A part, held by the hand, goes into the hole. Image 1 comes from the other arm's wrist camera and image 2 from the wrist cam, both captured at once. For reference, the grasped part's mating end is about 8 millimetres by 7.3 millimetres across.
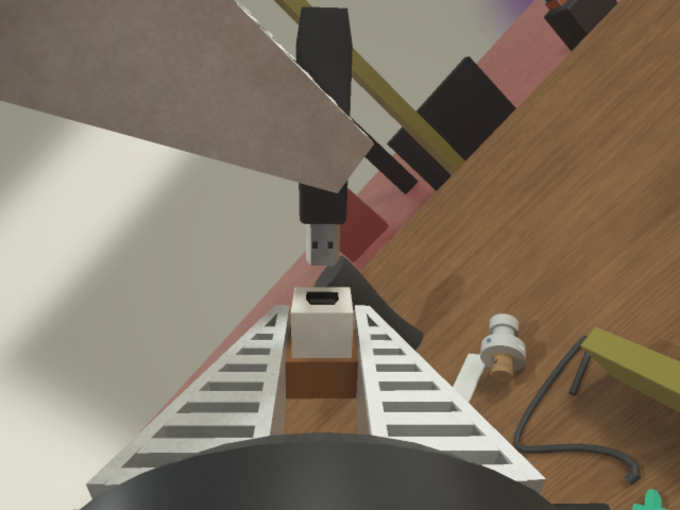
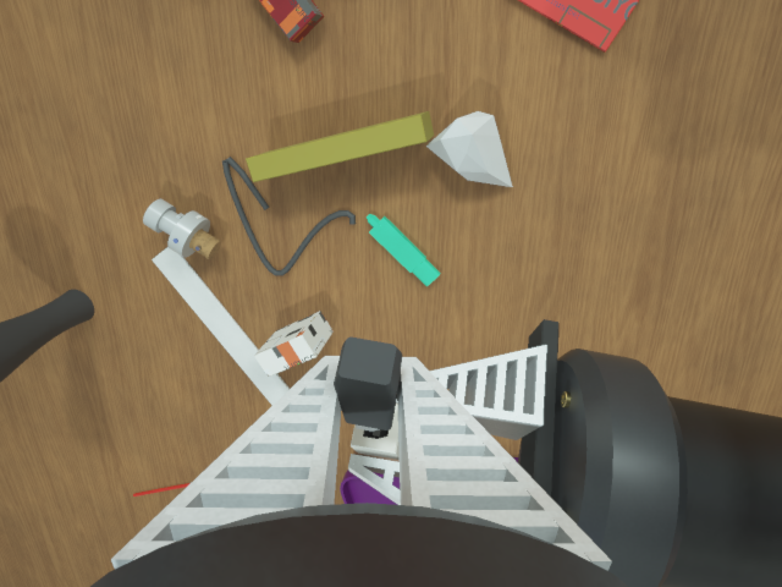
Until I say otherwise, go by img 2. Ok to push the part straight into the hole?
No. Swing the part's back end 8 degrees left, pivoting on its leading end. Then push it straight in.
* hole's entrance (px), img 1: (322, 298)
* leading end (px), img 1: (322, 258)
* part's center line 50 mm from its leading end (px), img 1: (324, 28)
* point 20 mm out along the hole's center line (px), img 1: (323, 221)
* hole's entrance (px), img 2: (377, 424)
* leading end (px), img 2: (371, 416)
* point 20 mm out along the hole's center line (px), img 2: (366, 409)
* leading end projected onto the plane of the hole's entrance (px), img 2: (377, 424)
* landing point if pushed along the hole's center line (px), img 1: (322, 298)

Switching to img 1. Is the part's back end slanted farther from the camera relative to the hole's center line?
no
